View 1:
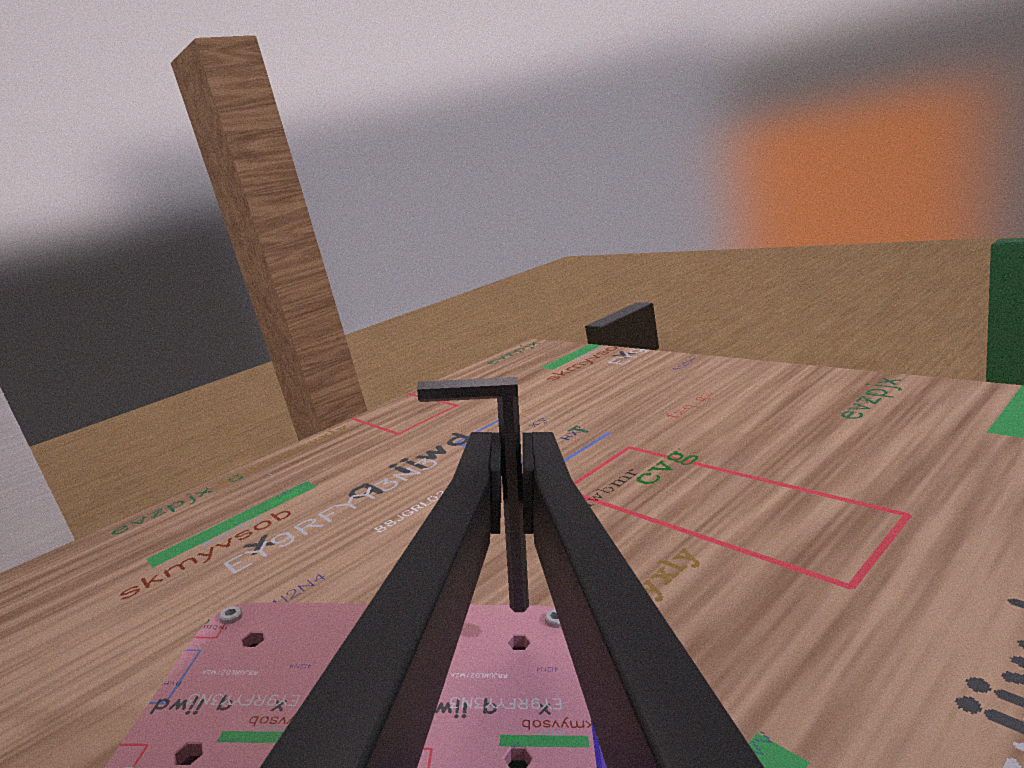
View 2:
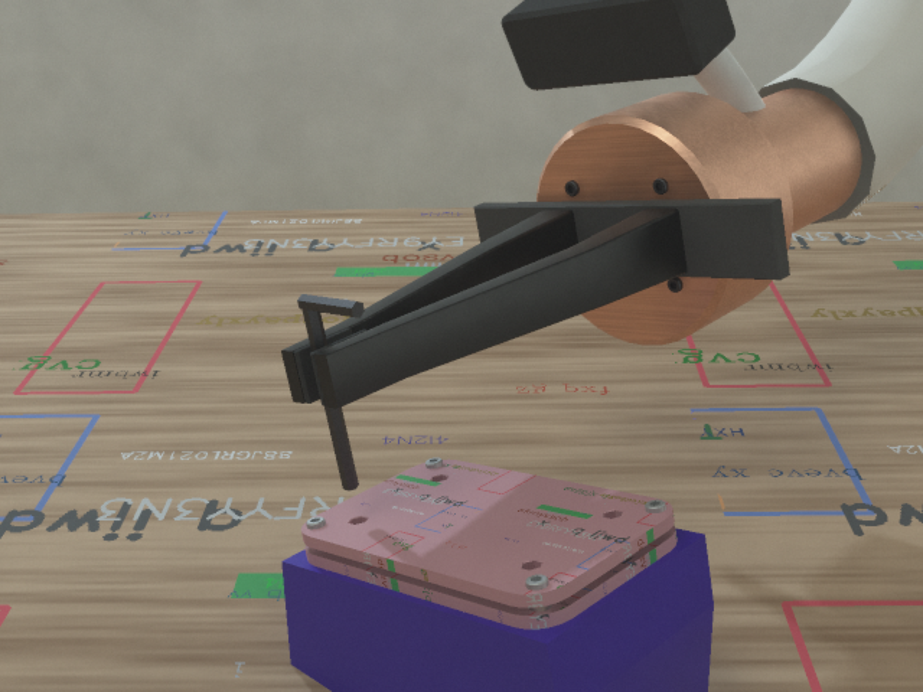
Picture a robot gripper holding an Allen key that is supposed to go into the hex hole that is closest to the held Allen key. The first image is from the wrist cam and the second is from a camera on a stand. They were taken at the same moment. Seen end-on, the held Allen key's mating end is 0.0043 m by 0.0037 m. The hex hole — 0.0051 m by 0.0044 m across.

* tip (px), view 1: [519, 608]
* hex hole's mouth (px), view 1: [519, 642]
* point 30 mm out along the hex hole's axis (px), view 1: [519, 525]
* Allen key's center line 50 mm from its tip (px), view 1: [507, 389]
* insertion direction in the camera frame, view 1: [0.00, 0.94, 0.33]
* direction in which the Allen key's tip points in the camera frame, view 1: [0.05, 0.96, 0.26]
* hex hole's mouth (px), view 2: [358, 520]
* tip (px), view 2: [351, 487]
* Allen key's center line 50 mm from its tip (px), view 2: [309, 304]
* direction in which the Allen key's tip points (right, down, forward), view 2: [0.17, 0.93, 0.34]
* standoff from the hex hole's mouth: 9 mm
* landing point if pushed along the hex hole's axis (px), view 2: [357, 520]
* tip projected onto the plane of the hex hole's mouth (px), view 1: [519, 641]
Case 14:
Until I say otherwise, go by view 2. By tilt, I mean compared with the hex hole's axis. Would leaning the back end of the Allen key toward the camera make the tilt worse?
Yes
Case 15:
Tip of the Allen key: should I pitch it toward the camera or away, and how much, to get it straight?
Toward, 5°
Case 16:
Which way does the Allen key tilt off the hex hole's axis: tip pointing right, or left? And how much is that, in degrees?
right, 1°
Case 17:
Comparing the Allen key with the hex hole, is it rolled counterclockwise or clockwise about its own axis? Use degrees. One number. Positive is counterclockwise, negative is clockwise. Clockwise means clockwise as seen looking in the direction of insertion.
1
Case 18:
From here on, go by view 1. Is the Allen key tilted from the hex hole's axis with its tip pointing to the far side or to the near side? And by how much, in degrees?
near side, 4°
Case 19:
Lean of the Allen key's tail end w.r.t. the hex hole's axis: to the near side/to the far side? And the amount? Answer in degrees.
far side, 4°
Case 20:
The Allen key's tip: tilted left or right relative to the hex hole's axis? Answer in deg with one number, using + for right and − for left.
3
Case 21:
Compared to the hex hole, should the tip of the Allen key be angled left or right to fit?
Left.
